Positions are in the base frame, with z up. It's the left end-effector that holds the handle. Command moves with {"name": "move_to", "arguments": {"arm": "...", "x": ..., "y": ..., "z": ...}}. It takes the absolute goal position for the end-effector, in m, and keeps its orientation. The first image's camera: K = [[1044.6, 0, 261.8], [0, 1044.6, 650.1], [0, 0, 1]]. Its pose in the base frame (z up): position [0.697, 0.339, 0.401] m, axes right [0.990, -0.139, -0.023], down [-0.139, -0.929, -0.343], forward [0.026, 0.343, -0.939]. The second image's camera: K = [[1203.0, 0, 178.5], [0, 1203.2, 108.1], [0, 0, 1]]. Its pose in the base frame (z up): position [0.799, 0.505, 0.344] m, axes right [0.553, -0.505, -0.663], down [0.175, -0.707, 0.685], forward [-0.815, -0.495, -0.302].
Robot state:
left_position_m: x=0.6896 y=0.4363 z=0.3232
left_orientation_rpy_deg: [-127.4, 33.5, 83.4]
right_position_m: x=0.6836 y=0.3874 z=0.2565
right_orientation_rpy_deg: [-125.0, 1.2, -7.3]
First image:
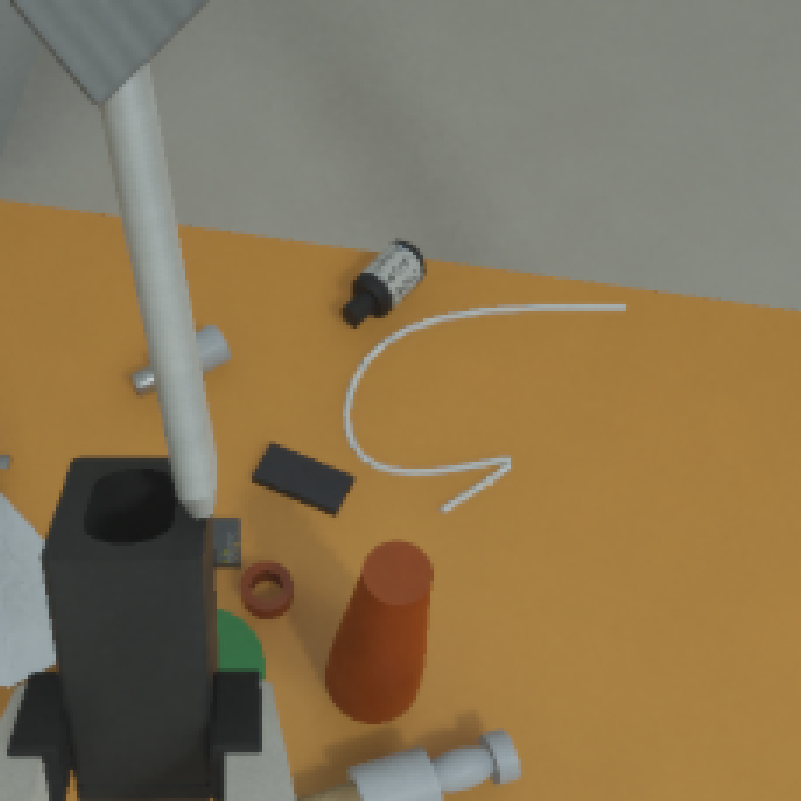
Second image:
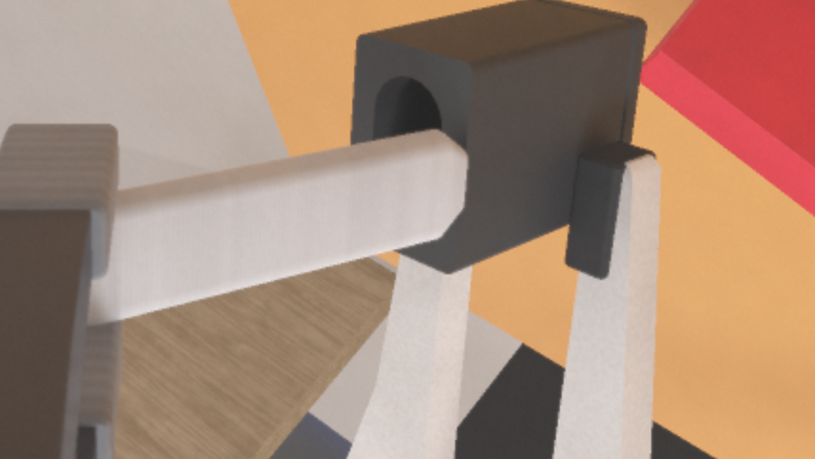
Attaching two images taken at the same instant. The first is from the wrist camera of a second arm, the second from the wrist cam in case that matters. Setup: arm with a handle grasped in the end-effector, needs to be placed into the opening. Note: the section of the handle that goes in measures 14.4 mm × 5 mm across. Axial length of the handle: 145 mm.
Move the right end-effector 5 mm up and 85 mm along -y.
{"name": "move_to", "arguments": {"arm": "right", "x": 0.6836, "y": 0.3024, "z": 0.2615}}
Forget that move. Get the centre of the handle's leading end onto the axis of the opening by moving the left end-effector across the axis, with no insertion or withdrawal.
{"name": "move_to", "arguments": {"arm": "left", "x": 0.6805, "y": 0.4381, "z": 0.3229}}
